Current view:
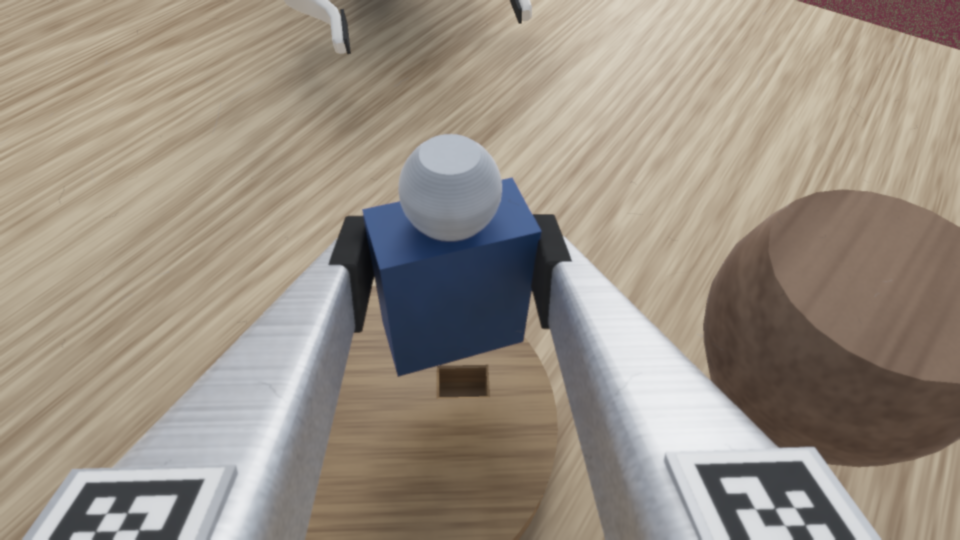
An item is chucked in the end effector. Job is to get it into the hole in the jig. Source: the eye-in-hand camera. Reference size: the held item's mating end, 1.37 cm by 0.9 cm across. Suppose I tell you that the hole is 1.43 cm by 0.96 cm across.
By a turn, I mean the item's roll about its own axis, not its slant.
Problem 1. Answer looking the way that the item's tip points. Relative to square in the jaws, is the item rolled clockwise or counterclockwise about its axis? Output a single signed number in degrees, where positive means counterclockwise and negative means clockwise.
16.3
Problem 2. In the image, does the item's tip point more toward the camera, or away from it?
Away
